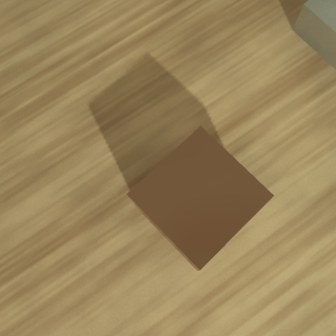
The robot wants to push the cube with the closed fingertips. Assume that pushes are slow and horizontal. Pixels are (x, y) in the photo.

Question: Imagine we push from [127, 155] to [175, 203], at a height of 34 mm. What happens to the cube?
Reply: It slides, and turns counterclockwise by about 35° (seen from above).
